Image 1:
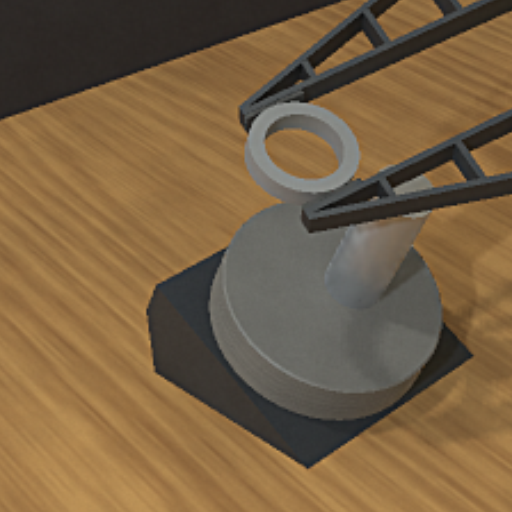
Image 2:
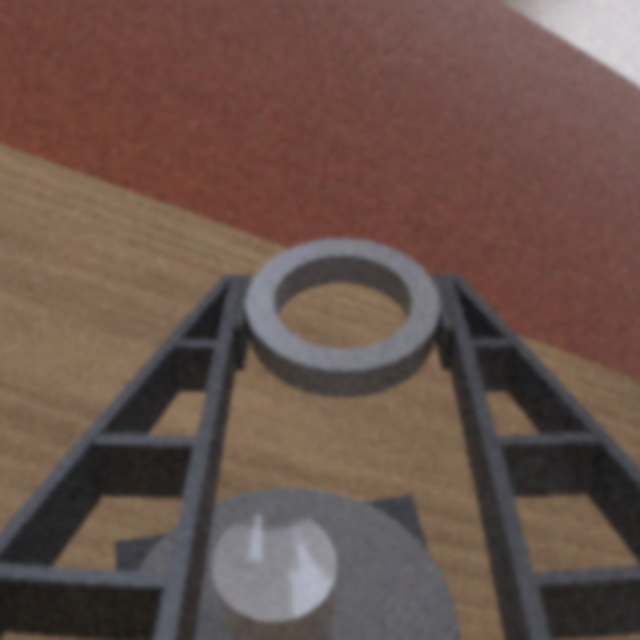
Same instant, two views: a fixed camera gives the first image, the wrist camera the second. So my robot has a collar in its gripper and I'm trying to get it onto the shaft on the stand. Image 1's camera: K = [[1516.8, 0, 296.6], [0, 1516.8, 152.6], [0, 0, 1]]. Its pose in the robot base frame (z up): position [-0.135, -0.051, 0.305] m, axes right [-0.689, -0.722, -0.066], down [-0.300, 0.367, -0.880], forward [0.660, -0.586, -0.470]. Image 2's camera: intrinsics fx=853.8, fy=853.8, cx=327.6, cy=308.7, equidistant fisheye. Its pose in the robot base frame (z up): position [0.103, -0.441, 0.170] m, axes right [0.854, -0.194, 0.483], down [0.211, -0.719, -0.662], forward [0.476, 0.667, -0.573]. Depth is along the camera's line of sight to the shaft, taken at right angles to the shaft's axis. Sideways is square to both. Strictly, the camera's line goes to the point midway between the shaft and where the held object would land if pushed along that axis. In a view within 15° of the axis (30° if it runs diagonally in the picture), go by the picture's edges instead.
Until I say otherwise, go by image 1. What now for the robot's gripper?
Tilt the collar's tail end 3° right and 3° away from the camera, pivoting on its leading end. Shift the collar 35.5 mm right and 25.2 mm away from the camera. Then slide it straight on.
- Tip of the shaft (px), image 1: [405, 191]
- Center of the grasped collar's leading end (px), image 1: [299, 160]
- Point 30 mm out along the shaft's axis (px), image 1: [436, 135]
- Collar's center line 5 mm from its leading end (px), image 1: [302, 151]
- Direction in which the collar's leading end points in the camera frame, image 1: [-0.22, 0.60, 0.77]
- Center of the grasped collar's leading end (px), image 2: [342, 328]
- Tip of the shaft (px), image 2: [274, 564]
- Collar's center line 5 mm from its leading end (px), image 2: [342, 309]
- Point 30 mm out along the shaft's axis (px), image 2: [263, 477]
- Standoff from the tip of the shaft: 16.8 mm
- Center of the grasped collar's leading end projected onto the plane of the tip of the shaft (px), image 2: [341, 382]
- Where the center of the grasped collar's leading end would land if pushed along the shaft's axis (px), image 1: [284, 192]
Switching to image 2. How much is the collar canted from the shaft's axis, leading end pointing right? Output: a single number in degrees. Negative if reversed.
0
